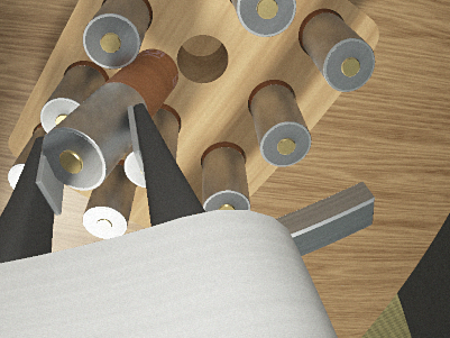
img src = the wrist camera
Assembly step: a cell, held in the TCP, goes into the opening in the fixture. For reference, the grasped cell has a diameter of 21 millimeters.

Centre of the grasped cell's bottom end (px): [154, 72]
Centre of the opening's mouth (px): [202, 59]
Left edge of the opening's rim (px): [177, 57]
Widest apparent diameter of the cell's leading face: 50 px
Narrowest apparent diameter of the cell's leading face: 44 px
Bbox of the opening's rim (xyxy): [177, 34, 228, 83]
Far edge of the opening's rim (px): [200, 83]
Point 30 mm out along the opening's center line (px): [204, 89]
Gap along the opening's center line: 13 mm
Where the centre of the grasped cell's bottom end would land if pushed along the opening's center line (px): [157, 60]
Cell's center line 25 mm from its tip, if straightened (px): [148, 99]
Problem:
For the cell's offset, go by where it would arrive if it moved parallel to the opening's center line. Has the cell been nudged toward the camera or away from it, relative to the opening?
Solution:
Away from it
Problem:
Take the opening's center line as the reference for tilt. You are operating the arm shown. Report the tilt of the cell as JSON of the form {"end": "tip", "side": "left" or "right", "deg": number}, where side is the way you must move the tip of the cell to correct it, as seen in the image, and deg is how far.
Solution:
{"end": "tip", "side": "left", "deg": 14}
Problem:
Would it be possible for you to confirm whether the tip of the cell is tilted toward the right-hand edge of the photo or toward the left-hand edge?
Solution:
It is tilted toward the right-hand edge.
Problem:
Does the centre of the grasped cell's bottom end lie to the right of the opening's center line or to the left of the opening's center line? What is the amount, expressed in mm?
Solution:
Left, 20 mm
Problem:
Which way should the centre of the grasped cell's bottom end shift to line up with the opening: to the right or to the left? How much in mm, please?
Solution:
Right, 20 mm
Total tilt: 14°
